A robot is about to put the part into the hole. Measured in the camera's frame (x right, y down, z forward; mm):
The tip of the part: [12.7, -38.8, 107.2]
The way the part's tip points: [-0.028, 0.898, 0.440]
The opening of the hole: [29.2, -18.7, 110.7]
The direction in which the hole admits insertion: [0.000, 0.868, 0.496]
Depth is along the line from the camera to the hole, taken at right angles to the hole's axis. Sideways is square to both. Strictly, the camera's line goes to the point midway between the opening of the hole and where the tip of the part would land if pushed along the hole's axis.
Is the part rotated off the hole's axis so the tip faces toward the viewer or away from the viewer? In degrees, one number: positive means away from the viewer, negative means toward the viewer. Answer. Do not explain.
-4
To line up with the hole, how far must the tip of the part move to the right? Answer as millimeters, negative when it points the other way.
17.5
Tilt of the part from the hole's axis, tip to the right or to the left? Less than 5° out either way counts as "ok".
ok
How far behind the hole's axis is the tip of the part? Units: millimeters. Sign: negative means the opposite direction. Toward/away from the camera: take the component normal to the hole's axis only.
3.7
